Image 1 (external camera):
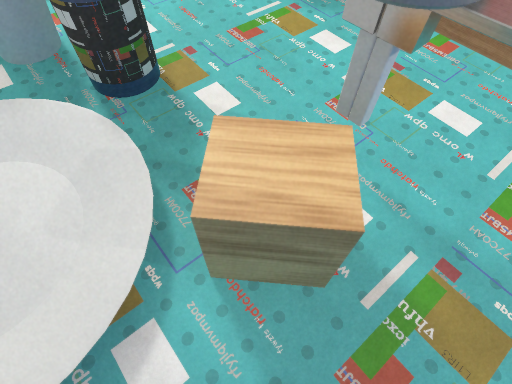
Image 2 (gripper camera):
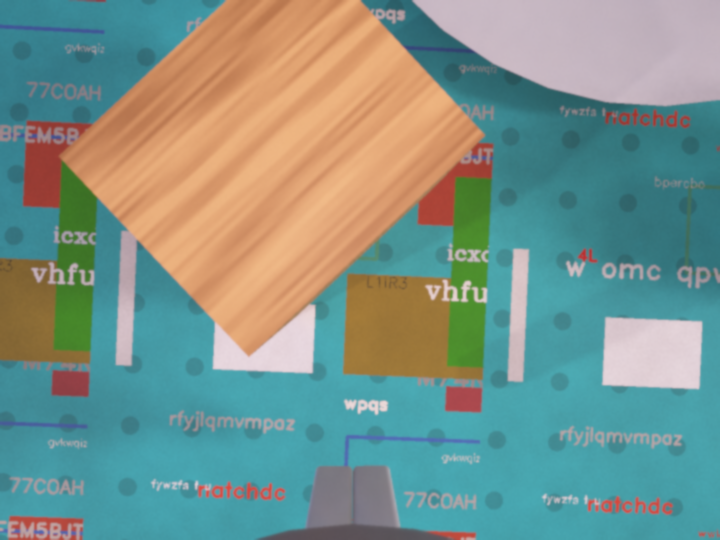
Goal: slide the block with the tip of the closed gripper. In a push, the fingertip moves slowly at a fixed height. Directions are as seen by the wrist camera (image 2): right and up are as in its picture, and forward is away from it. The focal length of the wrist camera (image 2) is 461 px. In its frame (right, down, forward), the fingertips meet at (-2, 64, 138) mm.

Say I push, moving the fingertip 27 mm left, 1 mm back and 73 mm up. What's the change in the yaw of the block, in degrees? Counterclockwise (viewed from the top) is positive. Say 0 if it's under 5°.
-21
